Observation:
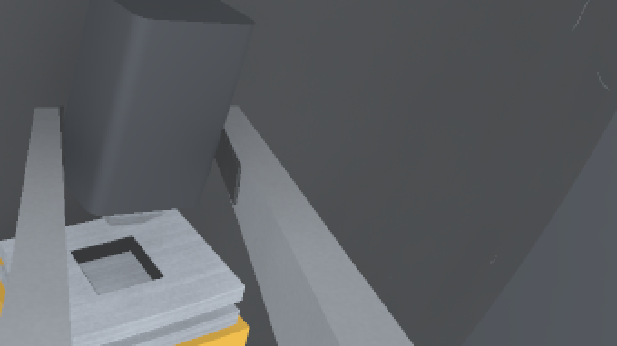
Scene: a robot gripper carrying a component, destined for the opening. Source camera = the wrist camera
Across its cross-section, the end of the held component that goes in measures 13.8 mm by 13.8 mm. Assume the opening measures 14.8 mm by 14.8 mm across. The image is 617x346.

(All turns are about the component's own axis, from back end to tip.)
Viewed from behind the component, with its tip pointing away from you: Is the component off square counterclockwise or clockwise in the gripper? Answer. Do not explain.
Counterclockwise

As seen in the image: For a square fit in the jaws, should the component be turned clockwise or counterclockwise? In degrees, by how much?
22.4° clockwise
